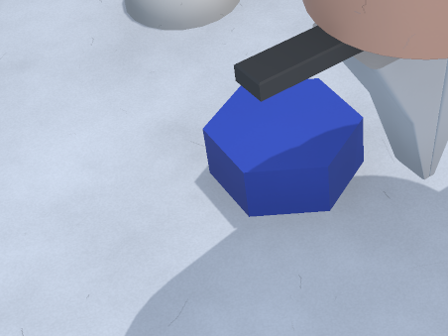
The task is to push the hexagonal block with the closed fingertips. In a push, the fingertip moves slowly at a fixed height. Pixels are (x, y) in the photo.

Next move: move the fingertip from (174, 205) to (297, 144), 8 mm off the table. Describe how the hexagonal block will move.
It slides along with almost no turn.
